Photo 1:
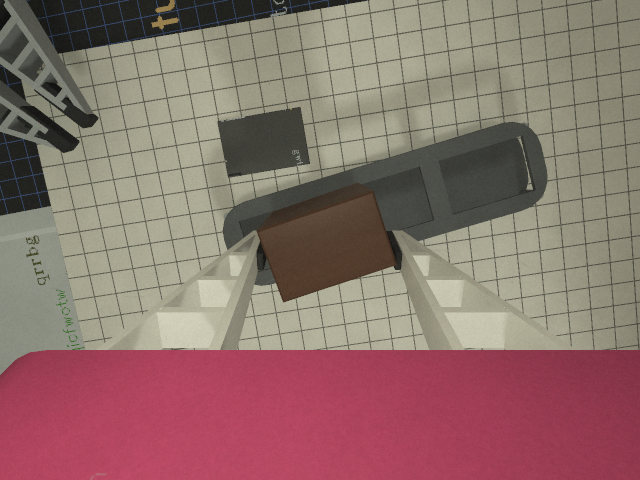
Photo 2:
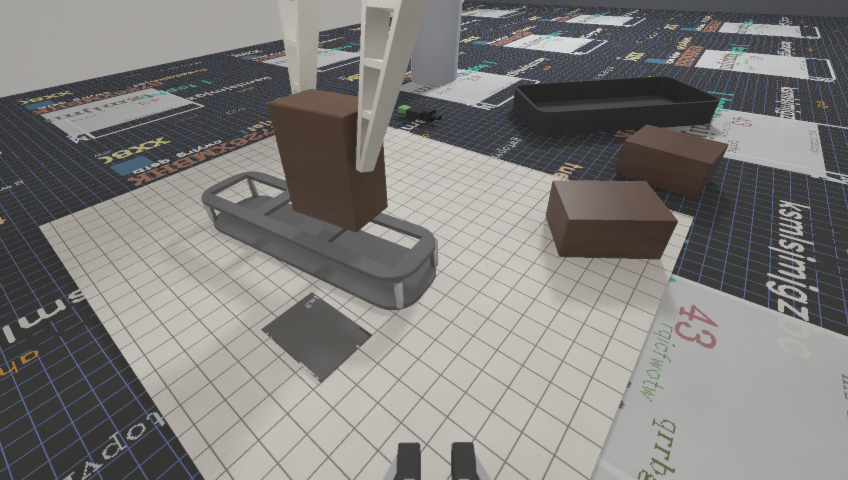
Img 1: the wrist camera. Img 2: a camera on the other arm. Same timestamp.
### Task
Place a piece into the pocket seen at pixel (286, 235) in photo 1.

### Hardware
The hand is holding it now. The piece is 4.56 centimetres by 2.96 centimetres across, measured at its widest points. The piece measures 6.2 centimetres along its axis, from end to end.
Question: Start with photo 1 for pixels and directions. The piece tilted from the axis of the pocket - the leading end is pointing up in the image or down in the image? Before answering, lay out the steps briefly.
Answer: Leading end at (324, 224)
50 mm back along its center line: (326, 242)
If it were straight, that would be at (325, 236)
The difference has a component of 6.2 px down in the image
At about 2.48 px/mm, that's 6.2 / 2.48 = 2.5 mm
Its rear end leans asin(2.5 / 50) = 3° that way, so its leading end points up in the image
=> up
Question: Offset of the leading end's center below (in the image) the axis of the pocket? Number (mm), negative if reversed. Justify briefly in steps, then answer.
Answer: Leading end at (324, 224), pocket at (286, 235)
Gap along the axis ≈ 14.0 mm
Pushed straight in, it lands at (324, 221)
Its miss has a component of 13.7 px up in the image
Scale that way ≈ 1.81 px/mm
Offset = 13.7 / 1.81 = 7.6 mm
=> -7.6
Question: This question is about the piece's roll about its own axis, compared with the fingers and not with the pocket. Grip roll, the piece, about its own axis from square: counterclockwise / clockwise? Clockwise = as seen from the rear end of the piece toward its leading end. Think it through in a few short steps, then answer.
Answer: Across its leading end, its midline runs from (284, 237) to (365, 210)
Square in the fingers, that would run from (281, 224) to (367, 224)
So it's rolled about 19° counterclockwise
=> counterclockwise
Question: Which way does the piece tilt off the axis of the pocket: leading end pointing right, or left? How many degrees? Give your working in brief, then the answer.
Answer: Leading end at (324, 224)
50 mm back along its center line: (326, 242)
If it were straight, that would be at (325, 236)
The difference has a component of 1.4 px right
At about 2.5 px/mm, that's 1.4 / 2.5 = 0.6 mm
Its rear end leans asin(0.6 / 50) = 1° that way, so its leading end points left
=> left, 1°
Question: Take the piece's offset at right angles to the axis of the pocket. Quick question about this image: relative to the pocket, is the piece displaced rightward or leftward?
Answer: It's displaced rightward.
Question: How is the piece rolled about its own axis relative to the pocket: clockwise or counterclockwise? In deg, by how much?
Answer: counterclockwise, 2°
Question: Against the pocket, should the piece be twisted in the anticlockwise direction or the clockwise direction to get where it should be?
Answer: clockwise
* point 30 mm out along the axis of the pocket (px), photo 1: (281, 242)
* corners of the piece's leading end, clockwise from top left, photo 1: (274, 212), (356, 184), (373, 235), (293, 262)
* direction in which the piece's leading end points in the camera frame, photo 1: [0.00, -0.18, 0.98]
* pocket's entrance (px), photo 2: (375, 238)
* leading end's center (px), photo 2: (341, 210)
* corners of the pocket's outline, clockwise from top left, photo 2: (327, 241), (360, 214), (422, 236), (392, 267)
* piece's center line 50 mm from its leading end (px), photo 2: (327, 125)
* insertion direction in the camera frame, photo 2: [0.03, 0.80, 0.60]
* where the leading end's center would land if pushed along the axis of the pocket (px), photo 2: (345, 229)
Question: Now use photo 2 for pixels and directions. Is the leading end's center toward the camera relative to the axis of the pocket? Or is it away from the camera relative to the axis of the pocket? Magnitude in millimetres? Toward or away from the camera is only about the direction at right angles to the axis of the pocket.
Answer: away, 14.6 mm
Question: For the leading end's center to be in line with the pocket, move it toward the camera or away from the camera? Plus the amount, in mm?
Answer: toward, 14.6 mm
